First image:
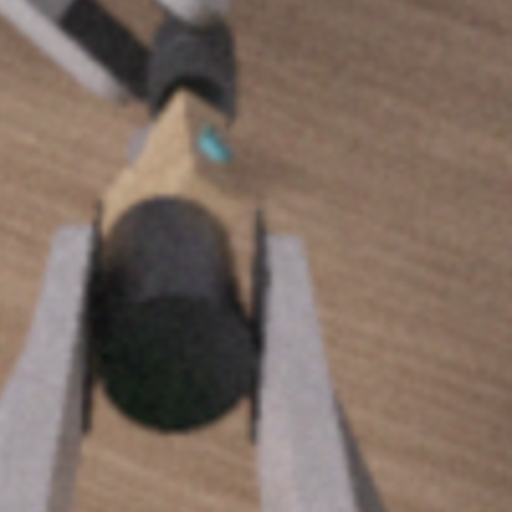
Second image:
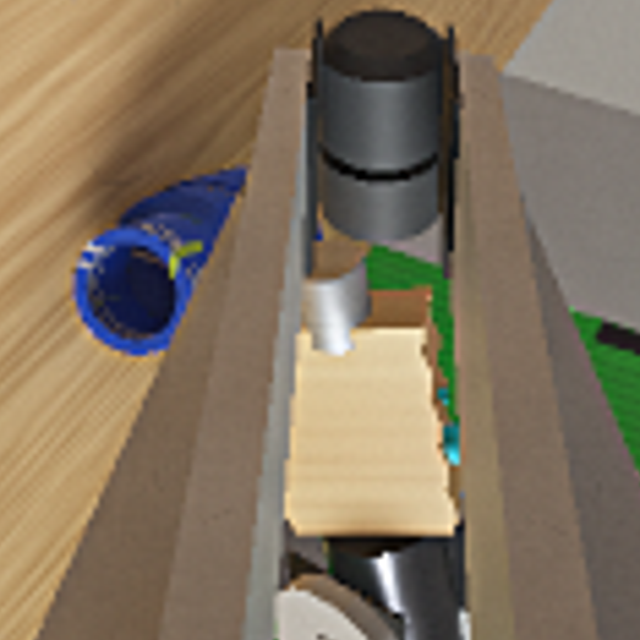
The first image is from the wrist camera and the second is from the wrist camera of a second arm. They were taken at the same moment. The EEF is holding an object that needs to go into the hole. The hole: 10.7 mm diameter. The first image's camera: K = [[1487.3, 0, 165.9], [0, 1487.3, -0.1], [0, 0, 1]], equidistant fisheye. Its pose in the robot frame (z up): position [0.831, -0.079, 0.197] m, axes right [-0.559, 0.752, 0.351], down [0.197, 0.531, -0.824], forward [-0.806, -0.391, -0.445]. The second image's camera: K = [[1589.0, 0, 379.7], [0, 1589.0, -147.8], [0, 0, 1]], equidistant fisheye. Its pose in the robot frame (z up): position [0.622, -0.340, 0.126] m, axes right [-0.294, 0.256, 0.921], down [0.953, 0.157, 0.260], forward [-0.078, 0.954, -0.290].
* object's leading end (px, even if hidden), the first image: (157, 151)
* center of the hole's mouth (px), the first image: (192, 104)
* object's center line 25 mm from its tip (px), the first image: (162, 207)
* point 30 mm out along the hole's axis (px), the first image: (191, 199)
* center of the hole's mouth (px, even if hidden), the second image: (380, 205)
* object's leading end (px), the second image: (324, 260)
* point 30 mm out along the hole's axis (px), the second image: (377, 386)
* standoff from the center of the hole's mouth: 8 mm
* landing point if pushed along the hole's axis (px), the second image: (323, 209)
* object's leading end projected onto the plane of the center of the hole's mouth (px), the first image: (159, 128)
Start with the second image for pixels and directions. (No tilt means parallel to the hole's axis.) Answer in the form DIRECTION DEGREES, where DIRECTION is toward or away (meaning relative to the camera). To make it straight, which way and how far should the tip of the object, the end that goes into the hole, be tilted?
toward 5
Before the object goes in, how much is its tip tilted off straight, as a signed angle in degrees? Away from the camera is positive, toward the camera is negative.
+5°
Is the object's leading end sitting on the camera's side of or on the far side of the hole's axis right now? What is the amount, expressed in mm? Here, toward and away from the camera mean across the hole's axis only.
1 mm to the camera's side
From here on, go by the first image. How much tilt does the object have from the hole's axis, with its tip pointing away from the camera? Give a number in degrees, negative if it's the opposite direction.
10
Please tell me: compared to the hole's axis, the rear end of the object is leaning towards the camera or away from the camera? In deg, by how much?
10° towards
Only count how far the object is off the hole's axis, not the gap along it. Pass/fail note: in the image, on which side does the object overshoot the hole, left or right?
Left
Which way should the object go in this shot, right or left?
It should go right.
